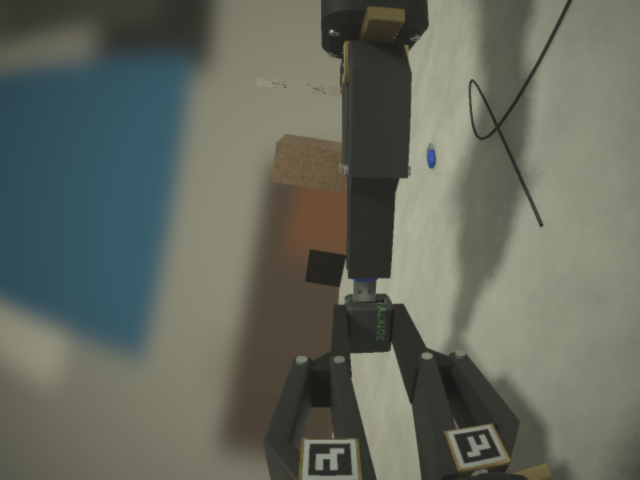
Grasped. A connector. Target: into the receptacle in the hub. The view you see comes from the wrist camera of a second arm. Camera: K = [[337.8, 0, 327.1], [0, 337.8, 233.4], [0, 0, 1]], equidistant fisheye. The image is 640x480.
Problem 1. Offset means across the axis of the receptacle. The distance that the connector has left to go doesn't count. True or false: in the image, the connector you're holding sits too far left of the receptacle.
True

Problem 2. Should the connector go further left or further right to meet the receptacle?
right
